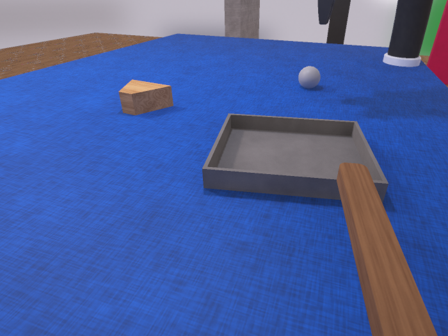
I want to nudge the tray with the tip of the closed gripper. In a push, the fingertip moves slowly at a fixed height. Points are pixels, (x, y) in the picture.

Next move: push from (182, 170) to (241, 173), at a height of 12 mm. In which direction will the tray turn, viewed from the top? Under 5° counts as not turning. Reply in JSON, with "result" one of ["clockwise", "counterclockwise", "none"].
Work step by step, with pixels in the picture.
In the picture, it goes mostly right.
The center of mass is at (290, 153). Projected to the push's height, it's at (291, 149).
The push's line passes below the center of mass.
Pushing right, below the center of mass, turns it counterclockwise.
Answer: {"result": "counterclockwise"}
